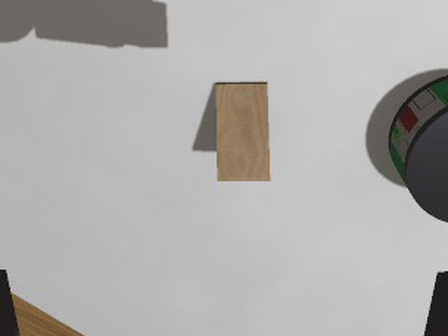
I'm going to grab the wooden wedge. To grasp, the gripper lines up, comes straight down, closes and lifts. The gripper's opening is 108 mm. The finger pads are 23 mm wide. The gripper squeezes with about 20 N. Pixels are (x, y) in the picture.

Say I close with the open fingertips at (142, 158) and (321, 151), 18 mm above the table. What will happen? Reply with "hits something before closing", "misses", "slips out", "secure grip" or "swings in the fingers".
secure grip
